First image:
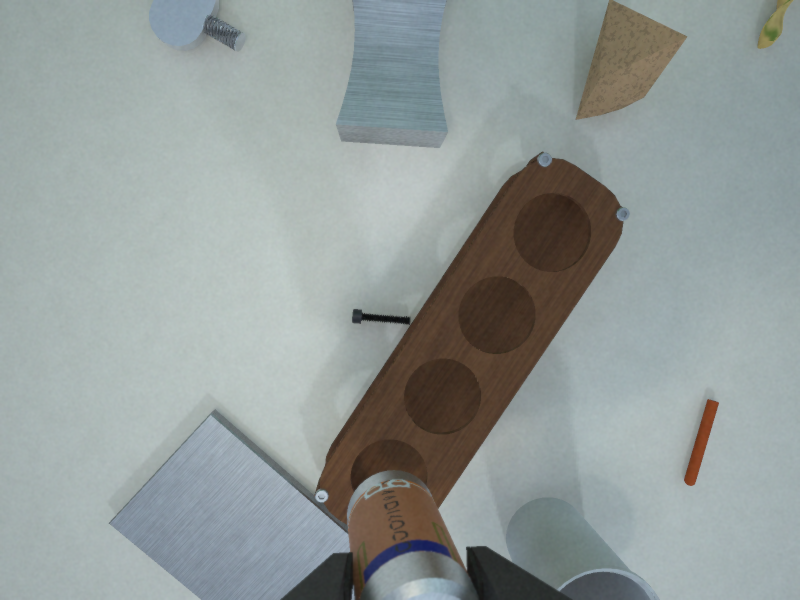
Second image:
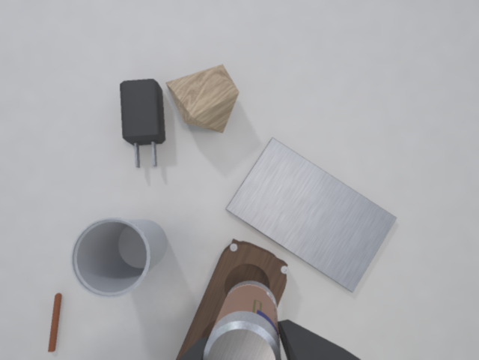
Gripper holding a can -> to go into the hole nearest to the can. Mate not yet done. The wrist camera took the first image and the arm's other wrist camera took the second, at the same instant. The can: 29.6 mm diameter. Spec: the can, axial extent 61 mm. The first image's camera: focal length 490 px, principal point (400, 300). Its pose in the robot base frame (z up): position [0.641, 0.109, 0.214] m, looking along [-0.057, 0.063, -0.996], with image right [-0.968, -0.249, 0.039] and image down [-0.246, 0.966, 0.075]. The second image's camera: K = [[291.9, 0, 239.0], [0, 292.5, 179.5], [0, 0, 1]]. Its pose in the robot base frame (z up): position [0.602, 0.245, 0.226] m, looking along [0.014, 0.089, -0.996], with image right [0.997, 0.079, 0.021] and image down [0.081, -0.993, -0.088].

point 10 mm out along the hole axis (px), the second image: (247, 291)
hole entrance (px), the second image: (247, 286)
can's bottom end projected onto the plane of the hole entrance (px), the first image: (388, 471)
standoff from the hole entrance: 31.1 mm
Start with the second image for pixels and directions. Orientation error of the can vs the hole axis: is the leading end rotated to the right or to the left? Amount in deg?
right, 6.7°
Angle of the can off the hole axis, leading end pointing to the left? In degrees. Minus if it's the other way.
-6.7
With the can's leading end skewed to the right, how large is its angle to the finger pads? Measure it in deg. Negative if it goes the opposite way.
6.7
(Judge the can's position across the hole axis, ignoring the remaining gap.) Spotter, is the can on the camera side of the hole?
No
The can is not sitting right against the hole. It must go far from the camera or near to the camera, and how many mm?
Near to the camera, by 2.4 mm.
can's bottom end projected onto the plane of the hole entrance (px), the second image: (248, 290)
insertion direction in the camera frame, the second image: [-0.02, 0.09, 1.00]
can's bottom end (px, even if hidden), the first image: (390, 509)
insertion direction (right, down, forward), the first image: [-0.04, -0.07, 1.00]
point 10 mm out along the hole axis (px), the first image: (389, 488)
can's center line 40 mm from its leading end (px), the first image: (411, 586)
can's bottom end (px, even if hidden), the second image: (250, 306)
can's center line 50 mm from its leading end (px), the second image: (243, 350)
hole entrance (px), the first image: (389, 476)
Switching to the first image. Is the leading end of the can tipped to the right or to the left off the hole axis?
left
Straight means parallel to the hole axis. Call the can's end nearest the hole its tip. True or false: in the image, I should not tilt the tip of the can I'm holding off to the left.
True
